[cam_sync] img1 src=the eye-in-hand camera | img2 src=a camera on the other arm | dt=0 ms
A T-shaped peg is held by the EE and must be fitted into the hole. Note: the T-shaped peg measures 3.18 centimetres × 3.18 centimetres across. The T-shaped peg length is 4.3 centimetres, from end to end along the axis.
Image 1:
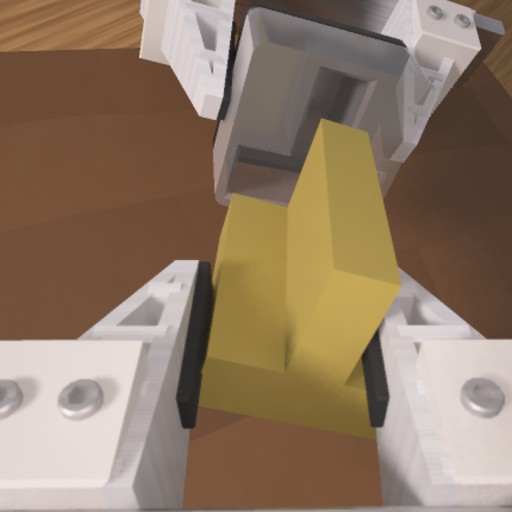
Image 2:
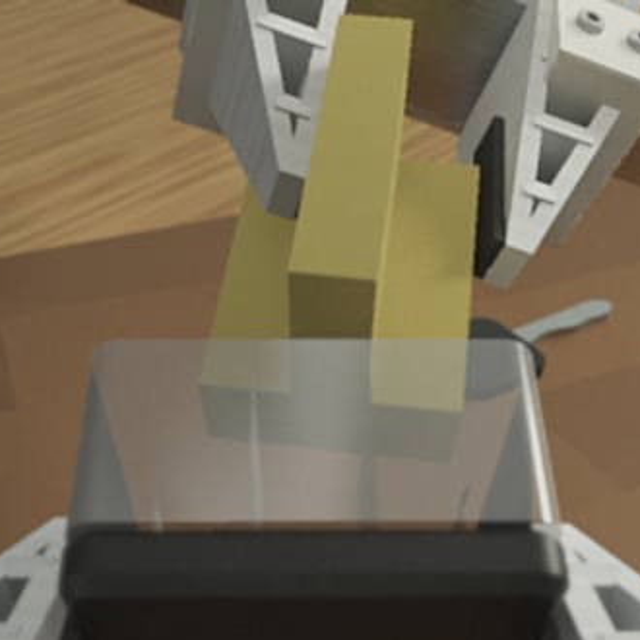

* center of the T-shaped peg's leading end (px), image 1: (316, 195)
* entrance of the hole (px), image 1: (320, 148)
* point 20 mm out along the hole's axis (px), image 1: (337, 204)
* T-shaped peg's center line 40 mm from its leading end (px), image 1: (324, 345)
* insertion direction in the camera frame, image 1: [-0.13, -0.67, 0.73]
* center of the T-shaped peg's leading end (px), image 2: (329, 374)
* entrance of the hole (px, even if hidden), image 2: (309, 467)
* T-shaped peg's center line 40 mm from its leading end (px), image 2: (366, 141)
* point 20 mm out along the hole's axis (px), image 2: (307, 324)
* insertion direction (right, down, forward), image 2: [0.01, 0.86, -0.51]
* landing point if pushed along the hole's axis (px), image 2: (332, 480)
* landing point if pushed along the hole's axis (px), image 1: (305, 155)
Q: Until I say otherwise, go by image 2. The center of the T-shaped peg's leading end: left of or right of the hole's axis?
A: right
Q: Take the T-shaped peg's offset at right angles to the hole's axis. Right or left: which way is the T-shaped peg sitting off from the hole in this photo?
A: right
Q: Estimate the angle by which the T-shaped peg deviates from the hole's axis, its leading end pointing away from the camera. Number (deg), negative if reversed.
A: +2
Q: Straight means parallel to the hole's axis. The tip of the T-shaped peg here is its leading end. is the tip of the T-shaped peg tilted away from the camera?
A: yes
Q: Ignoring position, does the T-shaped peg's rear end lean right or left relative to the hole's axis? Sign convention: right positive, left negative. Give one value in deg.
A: +8
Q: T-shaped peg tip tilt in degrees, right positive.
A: -8
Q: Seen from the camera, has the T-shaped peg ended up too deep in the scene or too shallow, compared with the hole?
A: Too deep
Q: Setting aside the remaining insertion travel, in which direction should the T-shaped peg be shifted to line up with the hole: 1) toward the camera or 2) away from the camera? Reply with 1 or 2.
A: 1
